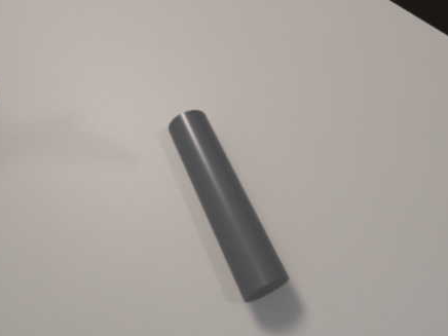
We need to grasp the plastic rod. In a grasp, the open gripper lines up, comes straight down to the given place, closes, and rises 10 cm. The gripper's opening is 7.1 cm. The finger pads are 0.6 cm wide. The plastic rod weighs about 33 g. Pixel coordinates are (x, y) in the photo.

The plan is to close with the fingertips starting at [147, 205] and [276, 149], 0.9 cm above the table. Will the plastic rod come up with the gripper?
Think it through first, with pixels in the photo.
Way in: clear.
The fingers overlap it by 1.3 cm from their tips.
Width at the pads: 2.1 cm
Once gripped, the pads press on it head-on.
Weight: about 33 g
Center of mass: [222, 197], 1.3 cm horizontally from the middle of where it's gripped
The pads can hold that.
Answer: Yes
